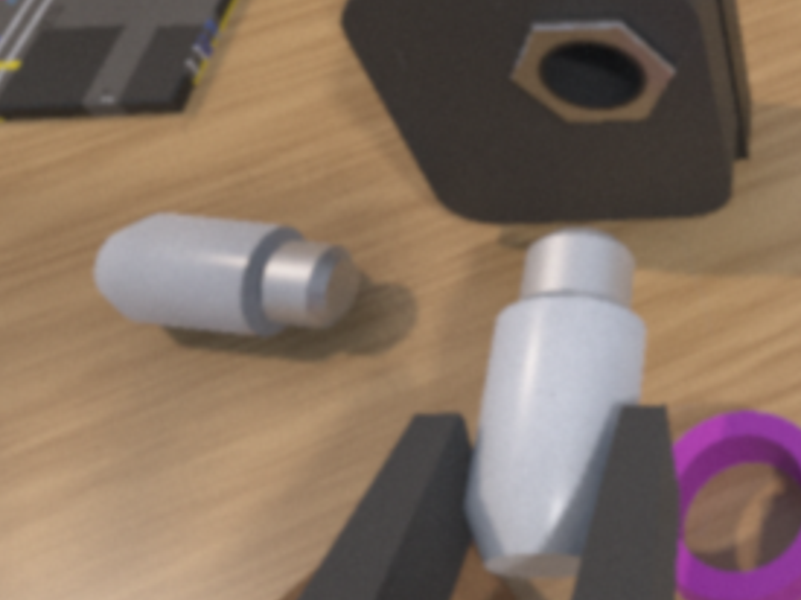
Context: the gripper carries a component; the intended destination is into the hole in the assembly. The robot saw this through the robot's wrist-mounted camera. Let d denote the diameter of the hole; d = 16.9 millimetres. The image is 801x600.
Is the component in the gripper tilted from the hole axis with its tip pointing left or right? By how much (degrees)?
left, 1 deg
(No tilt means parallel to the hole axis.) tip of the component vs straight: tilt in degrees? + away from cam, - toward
-4°
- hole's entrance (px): (592, 76)
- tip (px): (583, 245)
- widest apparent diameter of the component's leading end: 74 px
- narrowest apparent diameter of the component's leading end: 34 px
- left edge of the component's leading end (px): (545, 242)
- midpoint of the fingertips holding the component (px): (552, 451)
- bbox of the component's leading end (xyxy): [546, 228, 620, 262]
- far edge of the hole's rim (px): (588, 105)
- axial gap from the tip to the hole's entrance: 34 mm
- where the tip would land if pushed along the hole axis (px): (609, 83)
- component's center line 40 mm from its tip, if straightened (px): (542, 499)
